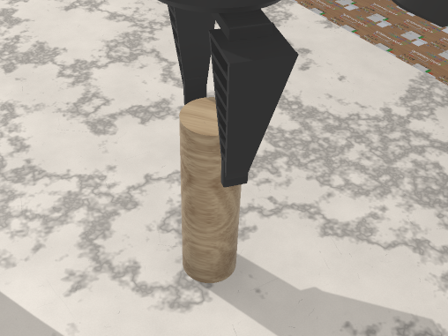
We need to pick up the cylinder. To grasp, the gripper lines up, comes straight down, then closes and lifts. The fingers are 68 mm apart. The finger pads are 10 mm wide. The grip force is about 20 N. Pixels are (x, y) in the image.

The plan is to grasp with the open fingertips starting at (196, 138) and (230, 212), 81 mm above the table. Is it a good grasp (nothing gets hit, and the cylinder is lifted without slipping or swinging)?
Yes
